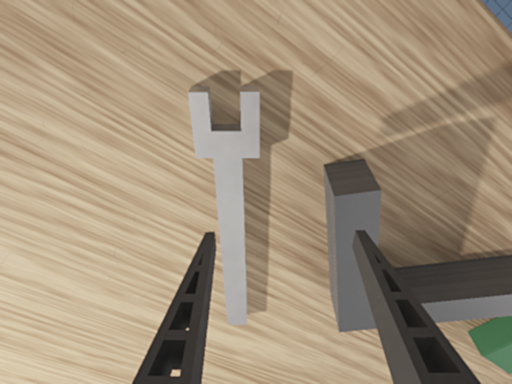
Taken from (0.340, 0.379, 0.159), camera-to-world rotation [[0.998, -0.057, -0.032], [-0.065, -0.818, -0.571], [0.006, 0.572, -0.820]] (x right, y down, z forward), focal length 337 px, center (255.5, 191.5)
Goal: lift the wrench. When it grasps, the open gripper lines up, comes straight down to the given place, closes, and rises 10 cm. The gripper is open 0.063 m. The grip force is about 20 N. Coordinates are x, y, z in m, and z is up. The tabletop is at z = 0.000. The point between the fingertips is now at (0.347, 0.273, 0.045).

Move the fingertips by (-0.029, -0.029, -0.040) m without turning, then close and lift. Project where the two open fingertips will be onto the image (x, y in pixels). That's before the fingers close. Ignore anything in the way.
(180, 231) and (284, 230)

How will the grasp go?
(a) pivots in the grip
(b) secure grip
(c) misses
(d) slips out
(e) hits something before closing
b

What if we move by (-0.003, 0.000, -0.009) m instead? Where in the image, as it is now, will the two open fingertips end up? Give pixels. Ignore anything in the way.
(210, 227) and (342, 226)

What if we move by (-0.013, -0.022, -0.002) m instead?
(196, 270) and (322, 268)
